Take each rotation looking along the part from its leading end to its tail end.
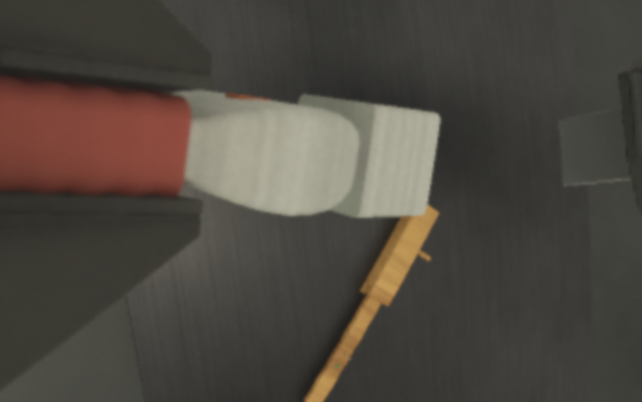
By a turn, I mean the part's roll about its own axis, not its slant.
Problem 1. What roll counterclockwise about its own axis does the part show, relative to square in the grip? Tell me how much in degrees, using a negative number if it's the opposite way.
6
